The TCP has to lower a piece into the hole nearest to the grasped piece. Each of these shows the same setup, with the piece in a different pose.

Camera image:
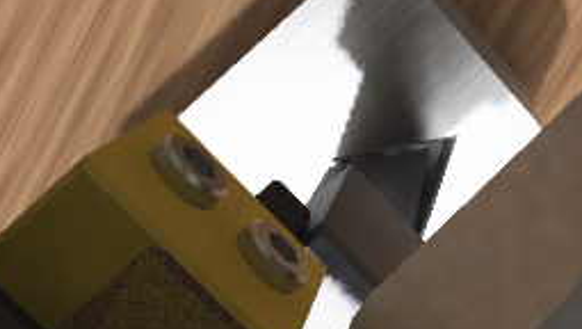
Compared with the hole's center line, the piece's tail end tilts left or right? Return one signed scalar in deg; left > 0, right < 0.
0

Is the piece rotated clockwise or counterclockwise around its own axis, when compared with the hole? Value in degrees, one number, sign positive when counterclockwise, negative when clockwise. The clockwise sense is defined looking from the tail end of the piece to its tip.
0
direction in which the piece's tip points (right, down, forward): [-0.04, -0.27, 0.96]

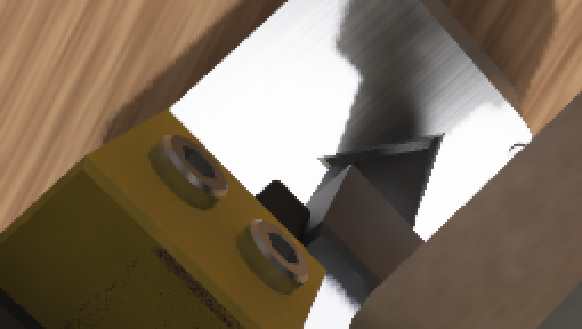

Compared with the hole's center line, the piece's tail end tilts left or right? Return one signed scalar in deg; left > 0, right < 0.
0

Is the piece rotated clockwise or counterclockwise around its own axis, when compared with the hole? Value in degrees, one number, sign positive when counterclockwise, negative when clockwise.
0
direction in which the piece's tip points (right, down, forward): [-0.04, -0.27, 0.96]

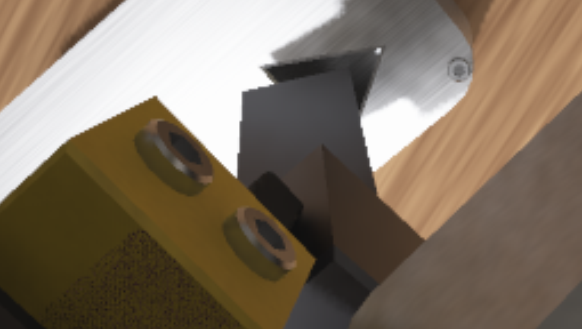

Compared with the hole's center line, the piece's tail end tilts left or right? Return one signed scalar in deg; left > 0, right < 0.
-10

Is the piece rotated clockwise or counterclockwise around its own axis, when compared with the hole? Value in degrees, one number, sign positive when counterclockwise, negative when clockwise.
2
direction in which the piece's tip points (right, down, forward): [-0.22, -0.45, 0.87]
